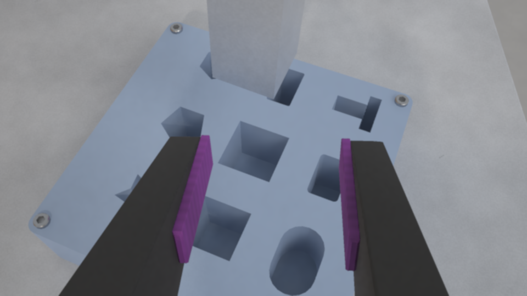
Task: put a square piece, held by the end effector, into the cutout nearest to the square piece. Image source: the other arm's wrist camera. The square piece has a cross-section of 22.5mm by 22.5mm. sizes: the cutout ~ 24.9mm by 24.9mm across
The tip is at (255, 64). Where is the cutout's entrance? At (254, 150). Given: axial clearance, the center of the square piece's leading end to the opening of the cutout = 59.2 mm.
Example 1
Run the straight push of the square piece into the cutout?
Yes. It's lined up and straight, so slide it straight in.
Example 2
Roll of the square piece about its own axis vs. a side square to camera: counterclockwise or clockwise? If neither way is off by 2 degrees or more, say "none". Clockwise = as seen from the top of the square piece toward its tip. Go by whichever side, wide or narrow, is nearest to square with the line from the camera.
Clockwise
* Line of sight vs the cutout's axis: 30.7 degrees
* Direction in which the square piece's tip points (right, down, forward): [-0.04, 0.50, 0.86]
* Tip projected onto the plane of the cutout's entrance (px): (255, 150)
